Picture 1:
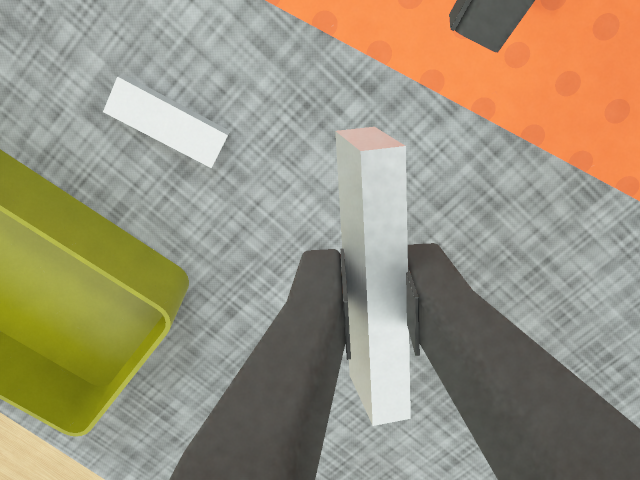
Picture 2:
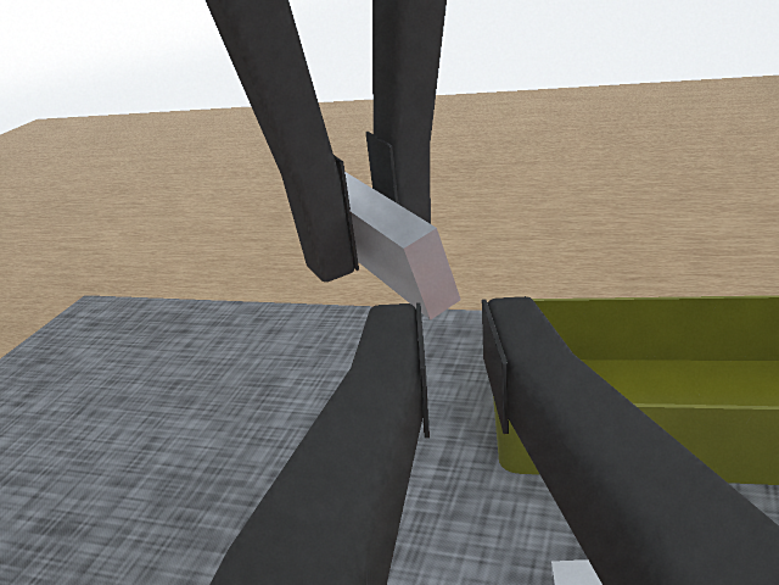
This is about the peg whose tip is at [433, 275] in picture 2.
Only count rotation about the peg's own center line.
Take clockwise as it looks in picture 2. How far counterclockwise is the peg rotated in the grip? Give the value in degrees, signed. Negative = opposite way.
12

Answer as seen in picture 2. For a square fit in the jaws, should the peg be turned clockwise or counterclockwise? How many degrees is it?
clockwise, 12 degrees
